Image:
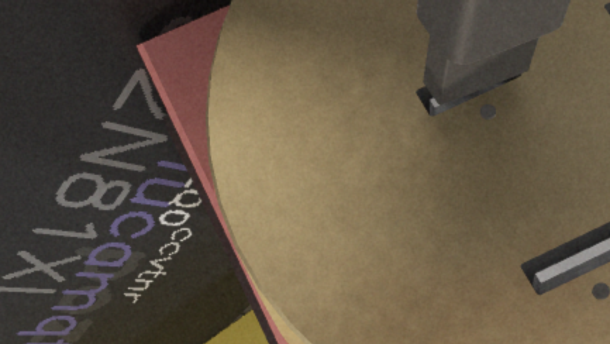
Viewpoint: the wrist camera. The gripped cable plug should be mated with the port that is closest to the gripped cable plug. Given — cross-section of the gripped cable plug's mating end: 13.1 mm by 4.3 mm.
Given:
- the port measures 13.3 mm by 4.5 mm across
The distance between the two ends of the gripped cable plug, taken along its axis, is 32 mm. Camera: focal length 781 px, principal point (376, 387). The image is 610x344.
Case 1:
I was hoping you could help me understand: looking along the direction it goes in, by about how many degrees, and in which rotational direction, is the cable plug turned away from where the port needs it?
2° counterclockwise

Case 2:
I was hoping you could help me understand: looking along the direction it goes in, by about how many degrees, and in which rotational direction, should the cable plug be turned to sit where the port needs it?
2° clockwise

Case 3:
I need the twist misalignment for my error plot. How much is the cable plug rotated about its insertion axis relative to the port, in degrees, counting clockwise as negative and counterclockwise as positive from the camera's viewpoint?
2°

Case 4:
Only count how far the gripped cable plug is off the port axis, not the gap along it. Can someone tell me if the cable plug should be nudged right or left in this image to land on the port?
It should be nudged left.

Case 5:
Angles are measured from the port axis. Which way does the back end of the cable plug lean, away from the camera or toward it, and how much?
Away from the camera, 6 degrees.

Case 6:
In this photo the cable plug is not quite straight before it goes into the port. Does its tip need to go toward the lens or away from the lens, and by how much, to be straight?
Away from the lens, 6°

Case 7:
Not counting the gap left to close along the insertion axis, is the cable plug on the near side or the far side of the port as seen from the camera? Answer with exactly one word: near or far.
near

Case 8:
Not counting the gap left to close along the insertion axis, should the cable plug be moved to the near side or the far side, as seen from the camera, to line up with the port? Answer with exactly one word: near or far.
far

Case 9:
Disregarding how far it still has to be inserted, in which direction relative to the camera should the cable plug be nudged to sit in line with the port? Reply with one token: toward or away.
away

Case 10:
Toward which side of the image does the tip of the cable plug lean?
Left

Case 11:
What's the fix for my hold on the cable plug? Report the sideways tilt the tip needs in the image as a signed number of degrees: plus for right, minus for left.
6°
